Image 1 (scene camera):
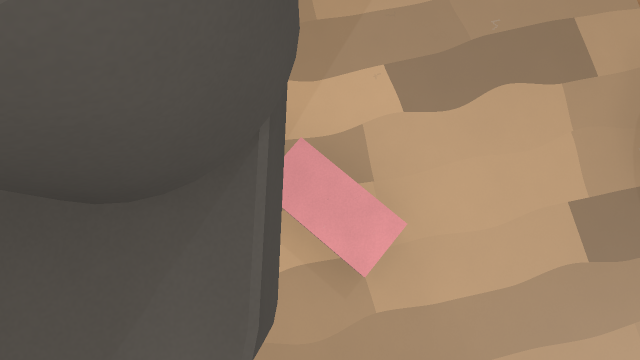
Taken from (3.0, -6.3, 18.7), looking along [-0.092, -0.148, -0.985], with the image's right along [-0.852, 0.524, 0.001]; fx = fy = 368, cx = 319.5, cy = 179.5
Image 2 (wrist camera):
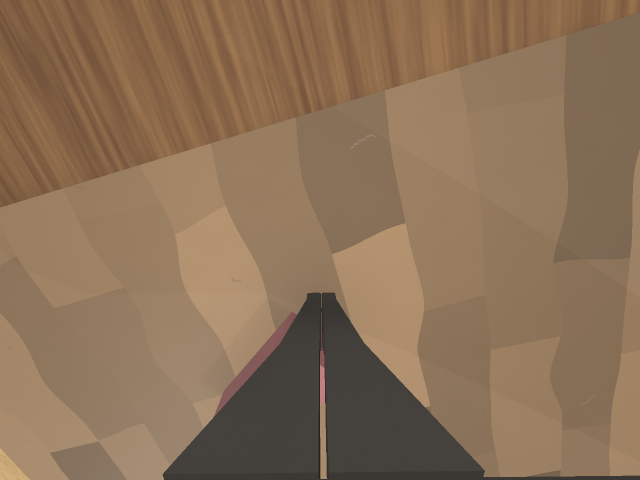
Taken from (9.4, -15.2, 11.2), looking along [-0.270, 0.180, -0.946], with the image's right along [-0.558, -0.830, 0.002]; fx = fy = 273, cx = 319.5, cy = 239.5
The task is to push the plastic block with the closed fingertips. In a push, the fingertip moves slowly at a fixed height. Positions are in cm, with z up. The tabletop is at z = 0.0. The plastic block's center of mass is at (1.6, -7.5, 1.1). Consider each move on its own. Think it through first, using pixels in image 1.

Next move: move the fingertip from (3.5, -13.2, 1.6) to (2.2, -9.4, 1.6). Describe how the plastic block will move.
Center of mass: (331, 207)
Path: (237, 128) to (299, 180)
The line of the push goes through the center of mass.
That leaves almost no lever to turn it.
Answer: It slides along with almost no turn.

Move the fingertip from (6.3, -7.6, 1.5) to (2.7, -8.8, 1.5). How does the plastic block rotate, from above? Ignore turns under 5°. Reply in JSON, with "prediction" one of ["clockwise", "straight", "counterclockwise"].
Center of mass: (331, 207)
Path: (244, 259) to (297, 196)
Looking along the push, its line passes 1.5 cm left of the center of mass.
Pushing on the left turns it clockwise.
Answer: {"prediction": "clockwise"}
